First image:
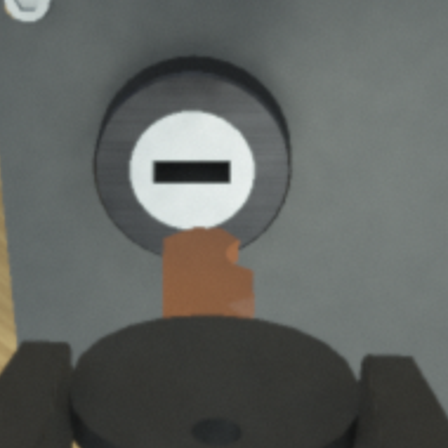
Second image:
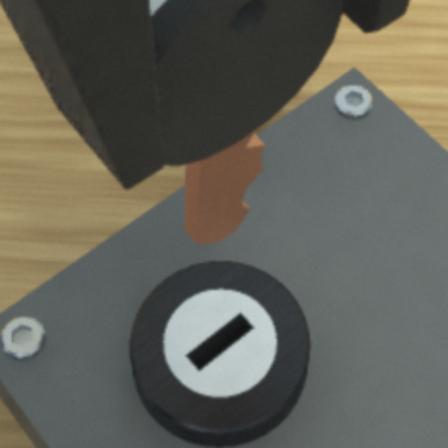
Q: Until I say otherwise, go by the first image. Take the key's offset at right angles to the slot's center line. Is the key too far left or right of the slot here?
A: right

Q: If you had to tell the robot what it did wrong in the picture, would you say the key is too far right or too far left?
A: I'd say it's too far right.

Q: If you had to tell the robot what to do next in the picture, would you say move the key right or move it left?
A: I'd say move it left.

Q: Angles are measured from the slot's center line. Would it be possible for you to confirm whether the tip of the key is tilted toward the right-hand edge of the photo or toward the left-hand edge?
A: It is tilted toward the left-hand edge.

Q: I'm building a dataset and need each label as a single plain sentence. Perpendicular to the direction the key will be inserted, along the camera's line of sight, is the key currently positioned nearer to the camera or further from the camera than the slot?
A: It is positioned nearer to the camera.

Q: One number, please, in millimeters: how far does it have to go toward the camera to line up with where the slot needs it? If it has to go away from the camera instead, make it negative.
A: -3 mm
